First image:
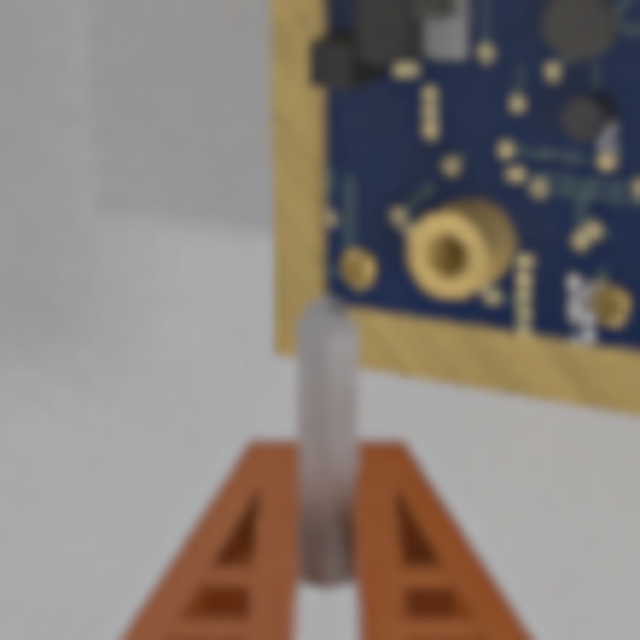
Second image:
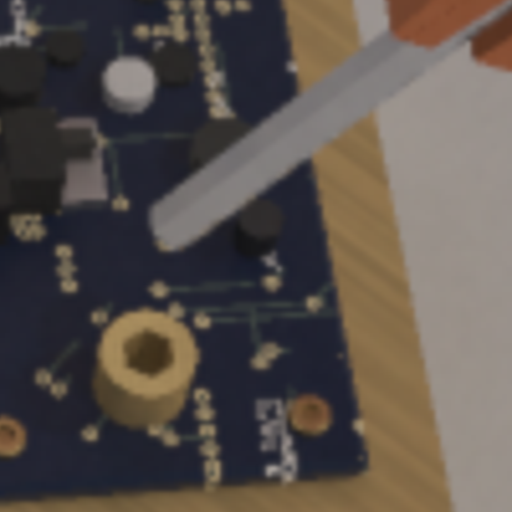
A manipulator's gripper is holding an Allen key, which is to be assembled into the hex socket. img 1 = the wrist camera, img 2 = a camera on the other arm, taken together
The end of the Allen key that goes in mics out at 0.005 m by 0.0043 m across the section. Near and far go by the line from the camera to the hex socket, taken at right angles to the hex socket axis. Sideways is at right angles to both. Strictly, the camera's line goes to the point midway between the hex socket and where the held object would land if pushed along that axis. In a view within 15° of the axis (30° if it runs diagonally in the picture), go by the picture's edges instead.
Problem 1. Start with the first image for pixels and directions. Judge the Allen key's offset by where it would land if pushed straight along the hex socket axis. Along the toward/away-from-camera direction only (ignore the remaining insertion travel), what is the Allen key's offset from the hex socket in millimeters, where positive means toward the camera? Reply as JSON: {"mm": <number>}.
{"mm": -1}

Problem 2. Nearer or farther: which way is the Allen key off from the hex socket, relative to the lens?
Farther

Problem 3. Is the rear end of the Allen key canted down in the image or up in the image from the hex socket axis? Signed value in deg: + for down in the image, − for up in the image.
17

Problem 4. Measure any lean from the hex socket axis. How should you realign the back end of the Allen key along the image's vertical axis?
Tilt it up

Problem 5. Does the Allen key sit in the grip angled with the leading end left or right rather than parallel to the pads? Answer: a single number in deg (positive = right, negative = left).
0

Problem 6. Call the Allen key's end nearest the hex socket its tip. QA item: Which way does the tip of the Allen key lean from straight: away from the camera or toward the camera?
The tip leans 23° away from the camera.

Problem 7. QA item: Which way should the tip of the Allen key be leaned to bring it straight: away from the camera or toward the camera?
The tip should be leaned 23° toward the camera.
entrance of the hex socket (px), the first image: (448, 256)
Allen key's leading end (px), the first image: (327, 317)
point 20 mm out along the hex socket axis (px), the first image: (361, 304)
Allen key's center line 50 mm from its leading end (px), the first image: (327, 539)
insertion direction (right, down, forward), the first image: [0.50, -0.28, 0.82]
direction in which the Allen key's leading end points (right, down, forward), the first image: [0.02, -0.36, 0.93]
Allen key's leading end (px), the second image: (168, 227)
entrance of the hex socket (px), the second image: (148, 353)
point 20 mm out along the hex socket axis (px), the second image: (175, 249)
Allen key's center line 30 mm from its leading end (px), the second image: (386, 65)
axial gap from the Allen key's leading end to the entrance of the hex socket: 25 mm
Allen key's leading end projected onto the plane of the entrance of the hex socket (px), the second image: (136, 356)
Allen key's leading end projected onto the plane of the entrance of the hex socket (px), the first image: (437, 257)
